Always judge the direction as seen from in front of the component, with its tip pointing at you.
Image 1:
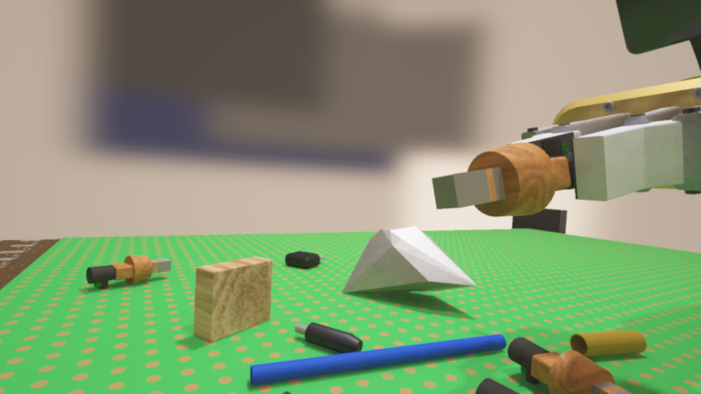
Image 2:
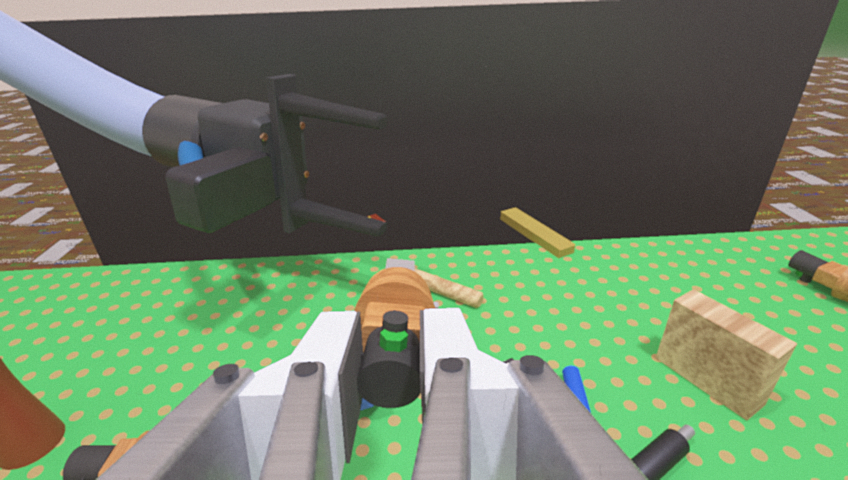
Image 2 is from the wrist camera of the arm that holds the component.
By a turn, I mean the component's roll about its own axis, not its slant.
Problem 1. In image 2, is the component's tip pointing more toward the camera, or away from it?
Away

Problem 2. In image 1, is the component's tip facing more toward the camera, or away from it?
Toward
